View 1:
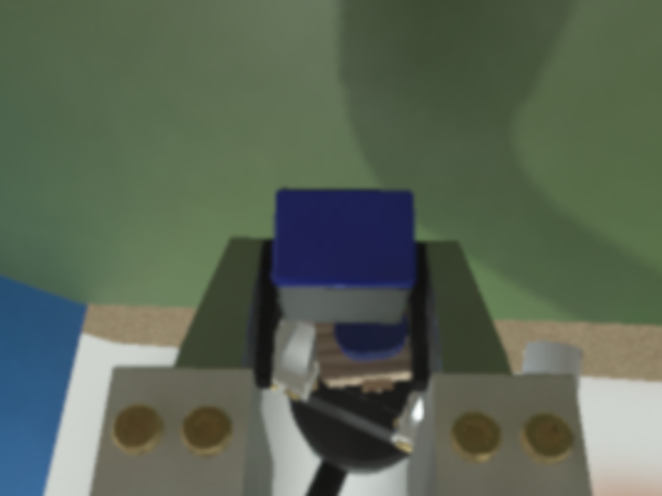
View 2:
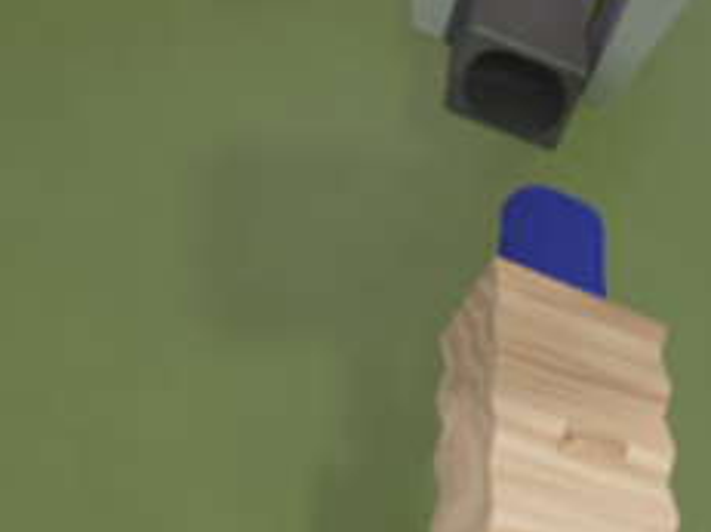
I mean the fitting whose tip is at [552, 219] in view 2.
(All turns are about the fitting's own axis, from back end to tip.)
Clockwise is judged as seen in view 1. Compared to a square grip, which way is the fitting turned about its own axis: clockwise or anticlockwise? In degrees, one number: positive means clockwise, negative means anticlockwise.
-30

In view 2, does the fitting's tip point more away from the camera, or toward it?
Away

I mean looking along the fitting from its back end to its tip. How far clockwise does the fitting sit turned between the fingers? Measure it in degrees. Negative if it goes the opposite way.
30
